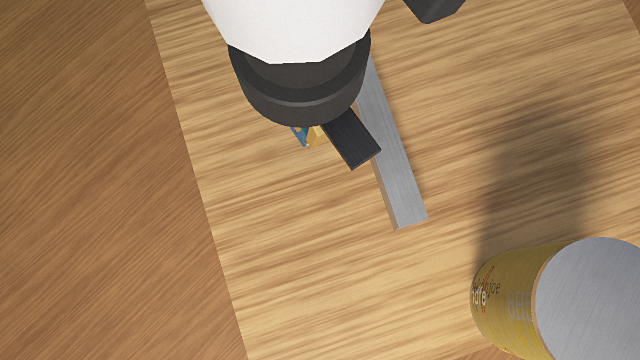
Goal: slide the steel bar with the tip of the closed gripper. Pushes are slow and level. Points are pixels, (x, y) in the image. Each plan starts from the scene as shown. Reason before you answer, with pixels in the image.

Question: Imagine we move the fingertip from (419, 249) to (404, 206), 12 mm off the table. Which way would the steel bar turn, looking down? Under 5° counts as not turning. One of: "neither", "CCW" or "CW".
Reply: Center of mass: (382, 142)
The line of the push goes through the center of mass.
That leaves almost no lever to turn it.
Answer: neither

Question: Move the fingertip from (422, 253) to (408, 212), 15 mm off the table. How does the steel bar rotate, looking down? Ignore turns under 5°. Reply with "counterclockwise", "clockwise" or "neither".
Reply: Center of mass: (382, 142)
The line of the push goes through the center of mass.
That leaves almost no lever to turn it.
Answer: neither
